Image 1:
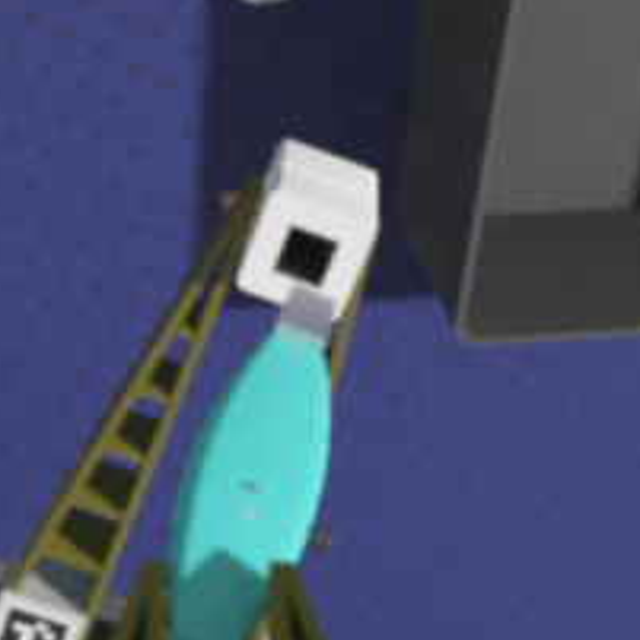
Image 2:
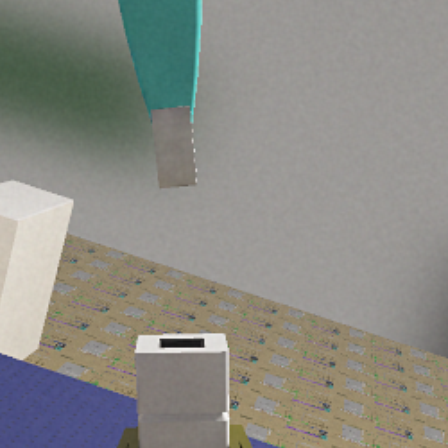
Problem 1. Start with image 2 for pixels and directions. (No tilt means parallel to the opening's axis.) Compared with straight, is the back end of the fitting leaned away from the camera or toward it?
Toward the camera

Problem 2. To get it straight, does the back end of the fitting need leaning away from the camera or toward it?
Away from the camera

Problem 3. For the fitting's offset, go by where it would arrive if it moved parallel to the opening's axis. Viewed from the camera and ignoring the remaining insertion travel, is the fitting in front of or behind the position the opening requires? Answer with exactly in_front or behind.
behind

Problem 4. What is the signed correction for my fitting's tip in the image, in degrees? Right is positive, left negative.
-4°
